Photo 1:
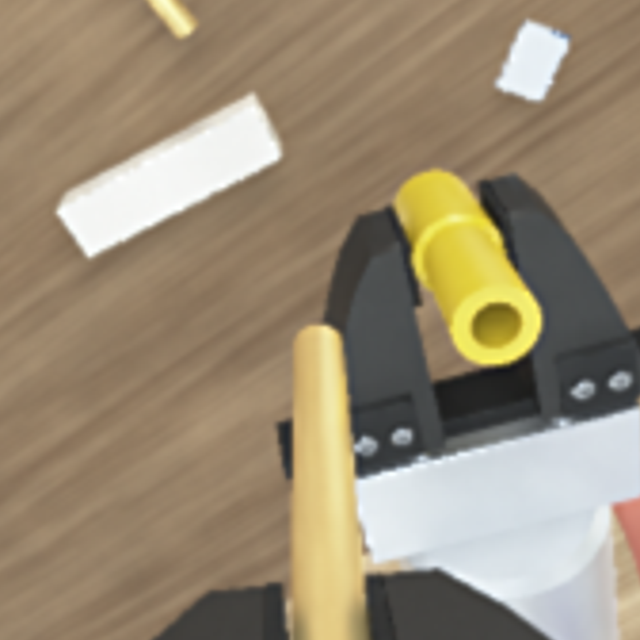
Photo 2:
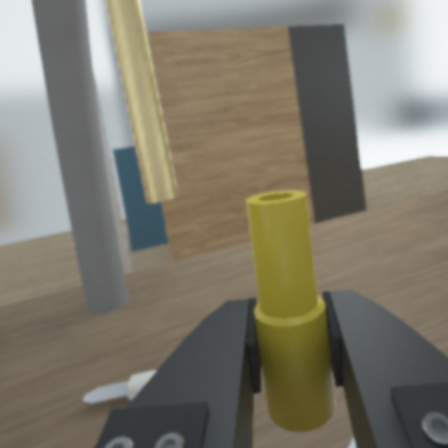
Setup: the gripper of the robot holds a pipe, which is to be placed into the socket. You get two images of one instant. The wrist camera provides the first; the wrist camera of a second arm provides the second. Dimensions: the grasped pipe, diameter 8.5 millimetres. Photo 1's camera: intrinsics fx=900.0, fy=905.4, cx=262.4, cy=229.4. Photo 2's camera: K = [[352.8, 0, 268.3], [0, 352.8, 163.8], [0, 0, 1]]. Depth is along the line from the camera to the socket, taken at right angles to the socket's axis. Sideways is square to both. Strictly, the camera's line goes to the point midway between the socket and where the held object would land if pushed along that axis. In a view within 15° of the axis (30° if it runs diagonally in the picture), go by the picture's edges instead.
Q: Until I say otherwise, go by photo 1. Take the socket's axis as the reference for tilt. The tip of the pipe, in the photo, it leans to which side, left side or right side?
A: right
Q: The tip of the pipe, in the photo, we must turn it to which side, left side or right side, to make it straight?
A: left
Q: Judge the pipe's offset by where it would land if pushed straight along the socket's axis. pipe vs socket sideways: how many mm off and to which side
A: 29.8 mm, left
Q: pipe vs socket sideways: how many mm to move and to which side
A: 29.8 mm, right
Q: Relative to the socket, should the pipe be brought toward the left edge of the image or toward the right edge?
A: It should be brought toward the right edge.
